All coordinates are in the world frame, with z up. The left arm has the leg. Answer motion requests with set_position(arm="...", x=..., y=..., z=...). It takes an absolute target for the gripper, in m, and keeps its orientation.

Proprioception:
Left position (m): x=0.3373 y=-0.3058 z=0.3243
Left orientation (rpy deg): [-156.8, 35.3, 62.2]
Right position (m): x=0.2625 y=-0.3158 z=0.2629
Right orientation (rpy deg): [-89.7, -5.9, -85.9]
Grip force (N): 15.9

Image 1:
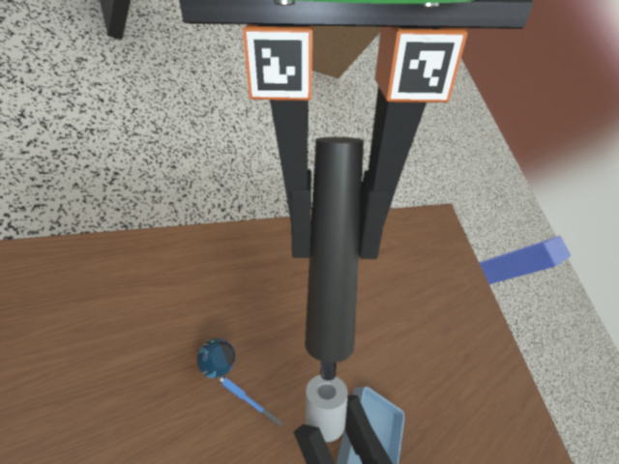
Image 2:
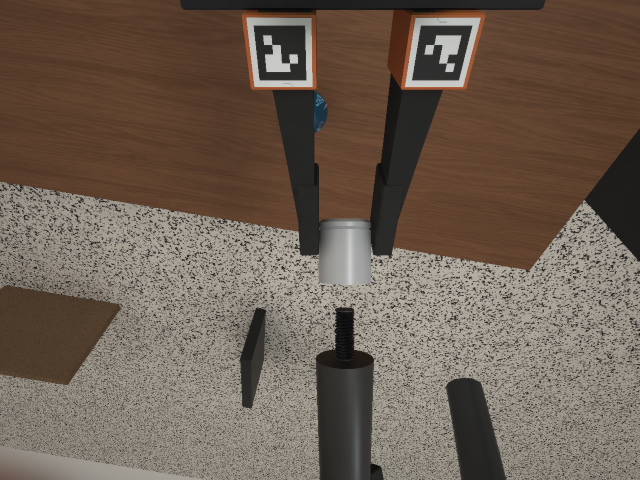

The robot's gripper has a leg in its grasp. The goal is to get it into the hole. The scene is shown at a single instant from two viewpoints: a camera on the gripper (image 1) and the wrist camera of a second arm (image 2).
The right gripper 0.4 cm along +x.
set_position(arm="right", x=0.2665, y=-0.3158, z=0.2629)
